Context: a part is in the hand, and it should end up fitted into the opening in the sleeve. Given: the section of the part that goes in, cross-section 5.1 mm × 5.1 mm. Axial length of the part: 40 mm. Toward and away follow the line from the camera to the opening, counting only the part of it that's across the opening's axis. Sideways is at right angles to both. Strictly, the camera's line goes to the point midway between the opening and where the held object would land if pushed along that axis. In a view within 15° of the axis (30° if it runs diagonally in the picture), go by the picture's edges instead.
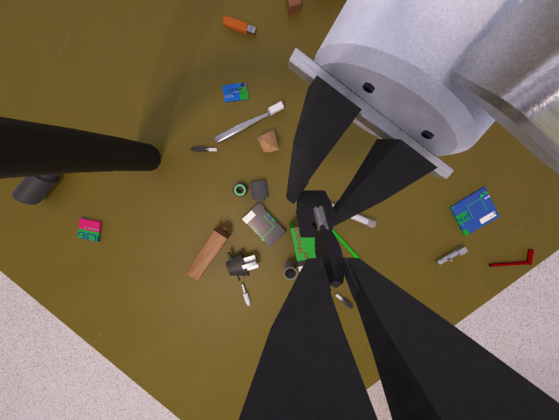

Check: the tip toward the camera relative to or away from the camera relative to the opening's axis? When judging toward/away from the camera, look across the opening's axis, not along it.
toward
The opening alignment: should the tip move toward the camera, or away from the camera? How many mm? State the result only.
away, 9.5 mm
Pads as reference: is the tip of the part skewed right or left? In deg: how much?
right, 1°
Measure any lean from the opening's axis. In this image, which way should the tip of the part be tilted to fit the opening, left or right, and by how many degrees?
Left, 4 degrees
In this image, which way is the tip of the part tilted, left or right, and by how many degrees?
Right, 4 degrees
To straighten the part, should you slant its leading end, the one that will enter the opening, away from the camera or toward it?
away
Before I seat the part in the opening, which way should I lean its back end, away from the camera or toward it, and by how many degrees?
Toward the camera, by 9 degrees.
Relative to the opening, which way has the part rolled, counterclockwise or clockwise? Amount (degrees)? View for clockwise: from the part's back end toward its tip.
Hard to tell from this view: somewhere between 55° clockwise and 25° clockwise. A closer look or another angle would help.
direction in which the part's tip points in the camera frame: [-0.01, -0.65, 0.76]
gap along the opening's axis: 1.1 mm
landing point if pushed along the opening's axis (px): [317, 208]
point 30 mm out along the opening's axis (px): [330, 267]
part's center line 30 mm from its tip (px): [330, 260]
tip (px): [318, 209]
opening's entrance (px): [317, 224]
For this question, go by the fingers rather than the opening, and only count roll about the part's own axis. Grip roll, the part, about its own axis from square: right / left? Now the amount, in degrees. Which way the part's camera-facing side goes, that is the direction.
Can't tell exactly from this view: somewhere between 24° right and 53° right. I'd look again from closer, or from another side.
